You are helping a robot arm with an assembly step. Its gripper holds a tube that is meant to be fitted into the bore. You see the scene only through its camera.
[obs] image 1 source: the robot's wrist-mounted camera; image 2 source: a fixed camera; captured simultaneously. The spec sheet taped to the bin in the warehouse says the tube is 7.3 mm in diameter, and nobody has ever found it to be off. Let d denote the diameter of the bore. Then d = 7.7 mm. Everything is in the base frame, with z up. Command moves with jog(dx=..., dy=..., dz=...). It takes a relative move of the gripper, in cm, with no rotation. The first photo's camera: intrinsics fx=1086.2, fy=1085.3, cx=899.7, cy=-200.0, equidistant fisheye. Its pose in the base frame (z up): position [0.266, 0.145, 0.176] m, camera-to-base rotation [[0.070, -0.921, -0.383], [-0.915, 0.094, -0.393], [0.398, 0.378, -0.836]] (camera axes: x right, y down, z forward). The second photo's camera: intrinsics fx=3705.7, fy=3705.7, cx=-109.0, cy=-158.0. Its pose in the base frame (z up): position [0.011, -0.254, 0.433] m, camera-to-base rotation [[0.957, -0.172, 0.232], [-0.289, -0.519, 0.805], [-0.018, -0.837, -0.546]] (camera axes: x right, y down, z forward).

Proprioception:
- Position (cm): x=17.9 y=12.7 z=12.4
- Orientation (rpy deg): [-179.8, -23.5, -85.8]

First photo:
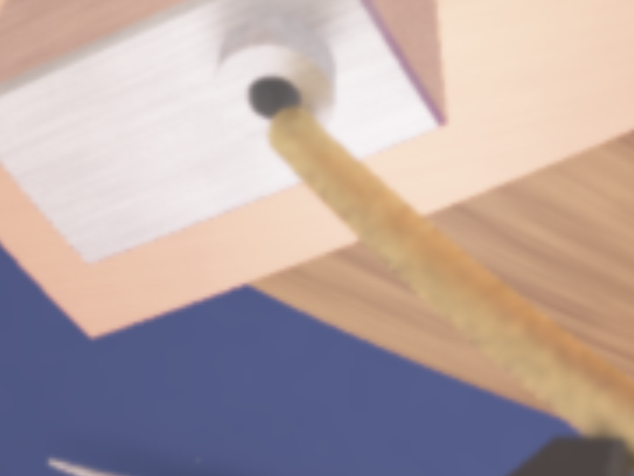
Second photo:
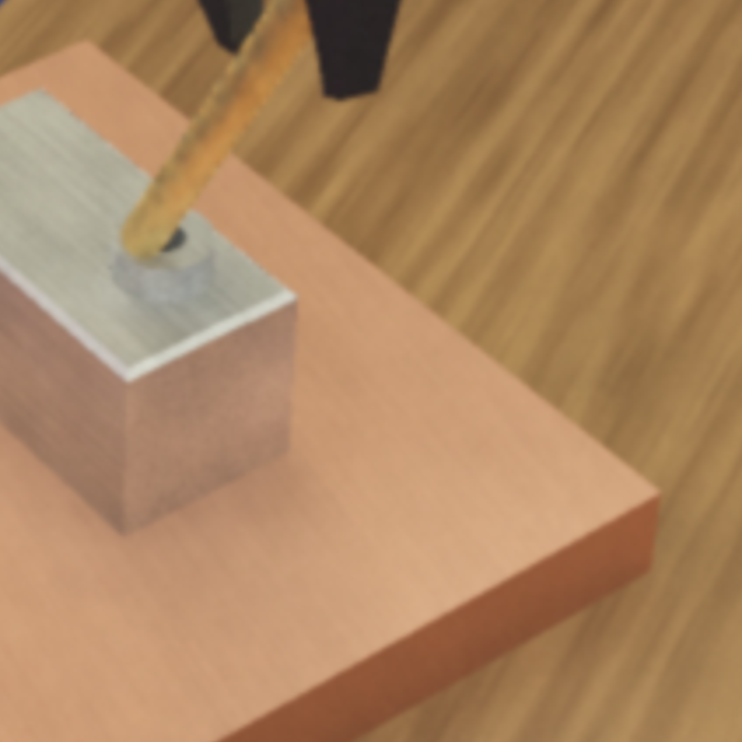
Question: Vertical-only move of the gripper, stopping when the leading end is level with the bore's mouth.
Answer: jog(dx=0.0, dy=0.0, dz=-0.2)
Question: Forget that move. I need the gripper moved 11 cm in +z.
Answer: jog(dx=0.0, dy=0.0, dz=11.0)
